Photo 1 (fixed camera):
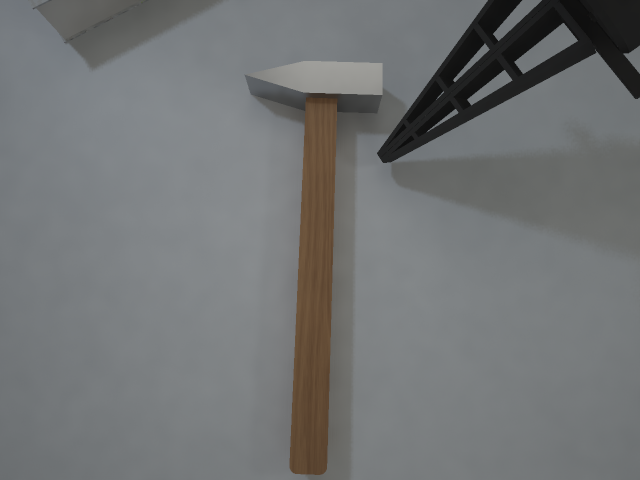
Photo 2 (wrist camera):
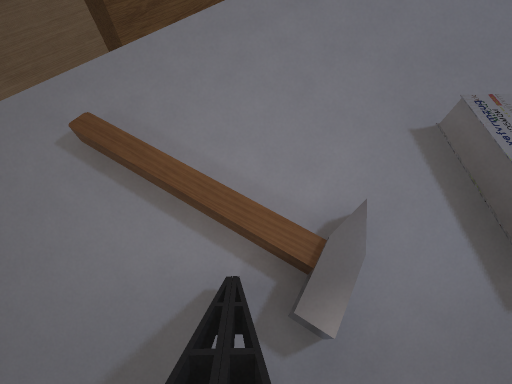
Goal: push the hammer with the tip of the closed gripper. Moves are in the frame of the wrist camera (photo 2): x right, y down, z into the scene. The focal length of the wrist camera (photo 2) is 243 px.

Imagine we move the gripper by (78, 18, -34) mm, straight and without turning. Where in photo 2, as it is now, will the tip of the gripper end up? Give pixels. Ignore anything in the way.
(388, 348)

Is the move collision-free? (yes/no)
no
